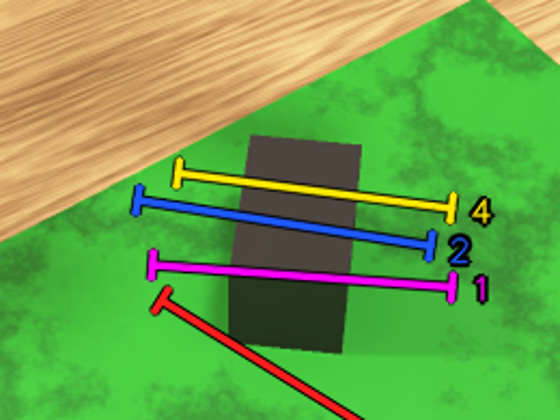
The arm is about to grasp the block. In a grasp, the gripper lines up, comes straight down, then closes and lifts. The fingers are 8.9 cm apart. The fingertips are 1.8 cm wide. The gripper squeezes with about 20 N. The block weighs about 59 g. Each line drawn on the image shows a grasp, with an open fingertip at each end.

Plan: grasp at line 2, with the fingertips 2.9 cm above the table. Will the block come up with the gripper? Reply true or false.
true
